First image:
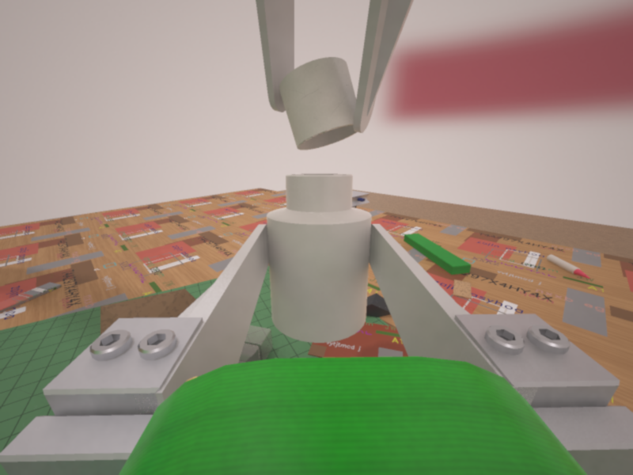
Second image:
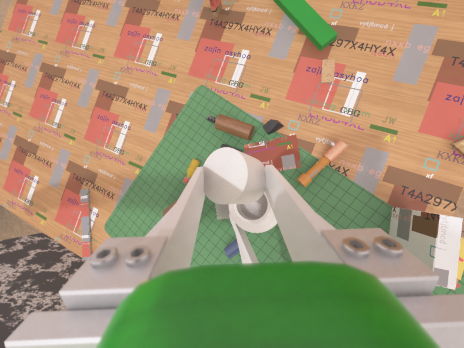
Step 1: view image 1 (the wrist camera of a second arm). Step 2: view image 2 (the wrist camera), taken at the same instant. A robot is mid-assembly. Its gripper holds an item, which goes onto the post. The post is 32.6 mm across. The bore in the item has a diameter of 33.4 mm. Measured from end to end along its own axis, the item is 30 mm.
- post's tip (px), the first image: (319,174)
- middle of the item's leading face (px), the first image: (329,138)
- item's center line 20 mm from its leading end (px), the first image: (318,99)
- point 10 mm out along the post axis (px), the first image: (319,152)
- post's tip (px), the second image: (251,204)
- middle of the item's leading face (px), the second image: (245,180)
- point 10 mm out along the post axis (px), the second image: (249,203)
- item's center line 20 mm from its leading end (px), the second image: (231,177)
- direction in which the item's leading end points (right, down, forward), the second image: [0.55, 0.13, 0.83]
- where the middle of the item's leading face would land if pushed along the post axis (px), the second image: (250,182)
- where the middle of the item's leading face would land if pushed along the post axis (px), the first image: (329,173)
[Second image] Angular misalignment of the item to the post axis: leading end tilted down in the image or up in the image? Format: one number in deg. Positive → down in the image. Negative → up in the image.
-1
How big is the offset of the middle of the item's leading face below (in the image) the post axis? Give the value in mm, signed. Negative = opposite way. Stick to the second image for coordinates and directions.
-17.9
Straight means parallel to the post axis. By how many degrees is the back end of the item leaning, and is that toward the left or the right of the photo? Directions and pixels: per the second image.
18°, toward the left.
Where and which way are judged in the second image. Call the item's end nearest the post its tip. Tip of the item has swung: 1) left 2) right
2
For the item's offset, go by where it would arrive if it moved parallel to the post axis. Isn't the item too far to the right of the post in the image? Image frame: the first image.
Yes
